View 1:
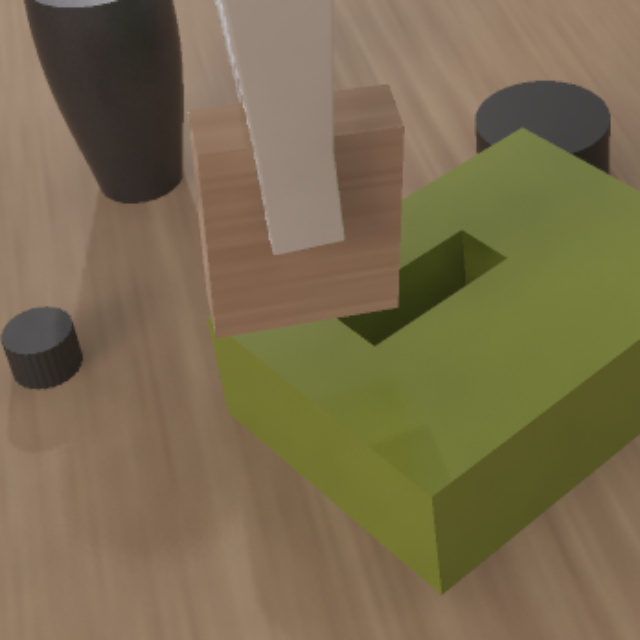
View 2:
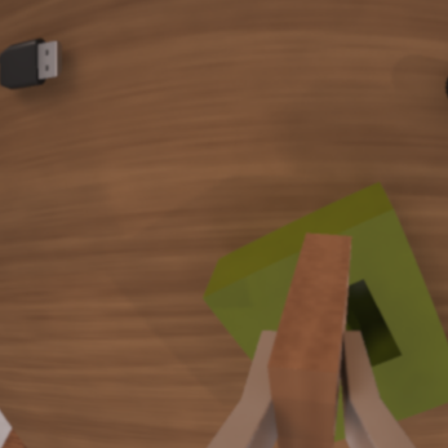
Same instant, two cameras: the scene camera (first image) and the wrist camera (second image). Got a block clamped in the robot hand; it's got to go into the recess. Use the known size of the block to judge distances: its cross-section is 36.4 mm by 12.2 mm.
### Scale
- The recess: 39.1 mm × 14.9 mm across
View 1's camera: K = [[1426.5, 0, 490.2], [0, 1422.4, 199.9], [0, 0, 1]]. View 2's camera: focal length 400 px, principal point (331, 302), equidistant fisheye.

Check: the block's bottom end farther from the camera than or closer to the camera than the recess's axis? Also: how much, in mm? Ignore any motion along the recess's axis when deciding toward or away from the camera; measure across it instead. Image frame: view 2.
closer, 29.2 mm
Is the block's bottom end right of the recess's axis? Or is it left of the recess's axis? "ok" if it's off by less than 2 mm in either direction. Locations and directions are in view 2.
left
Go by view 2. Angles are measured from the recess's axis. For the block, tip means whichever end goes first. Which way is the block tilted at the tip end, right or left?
Right
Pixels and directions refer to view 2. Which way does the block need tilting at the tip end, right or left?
Left
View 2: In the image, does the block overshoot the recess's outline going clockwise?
Yes.
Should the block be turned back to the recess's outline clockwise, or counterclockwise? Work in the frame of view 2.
counterclockwise
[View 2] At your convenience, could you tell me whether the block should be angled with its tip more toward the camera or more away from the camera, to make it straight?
Away
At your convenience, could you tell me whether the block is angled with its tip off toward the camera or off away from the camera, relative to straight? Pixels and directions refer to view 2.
Toward
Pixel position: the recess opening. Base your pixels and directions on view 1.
(420, 285)
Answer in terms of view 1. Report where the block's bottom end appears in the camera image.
(302, 300)
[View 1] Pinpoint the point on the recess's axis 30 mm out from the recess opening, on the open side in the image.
(409, 176)
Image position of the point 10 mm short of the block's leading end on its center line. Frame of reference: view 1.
(301, 266)
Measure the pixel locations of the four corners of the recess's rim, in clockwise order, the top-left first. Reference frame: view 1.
(329, 313), (461, 229), (507, 258), (374, 346)
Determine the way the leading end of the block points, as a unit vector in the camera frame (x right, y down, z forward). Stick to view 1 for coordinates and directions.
[-0.07, 0.72, 0.69]
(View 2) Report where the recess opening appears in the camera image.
(365, 327)
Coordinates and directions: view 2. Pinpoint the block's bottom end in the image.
(327, 289)
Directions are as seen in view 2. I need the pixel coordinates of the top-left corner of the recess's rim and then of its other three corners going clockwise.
(324, 296), (363, 279), (402, 355), (367, 368)
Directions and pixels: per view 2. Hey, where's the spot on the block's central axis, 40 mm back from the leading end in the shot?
(309, 397)
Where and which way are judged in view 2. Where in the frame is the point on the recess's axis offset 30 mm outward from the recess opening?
(376, 386)
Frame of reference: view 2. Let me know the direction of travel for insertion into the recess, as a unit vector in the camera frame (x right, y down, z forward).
[-0.04, -0.56, 0.83]
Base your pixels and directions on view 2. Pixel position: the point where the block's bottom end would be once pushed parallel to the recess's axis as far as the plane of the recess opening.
(325, 262)
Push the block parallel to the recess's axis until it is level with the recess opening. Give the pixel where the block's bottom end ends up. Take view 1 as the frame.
(312, 360)
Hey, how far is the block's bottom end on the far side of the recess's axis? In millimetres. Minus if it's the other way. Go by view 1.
-18.9
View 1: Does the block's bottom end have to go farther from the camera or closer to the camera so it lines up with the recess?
farther
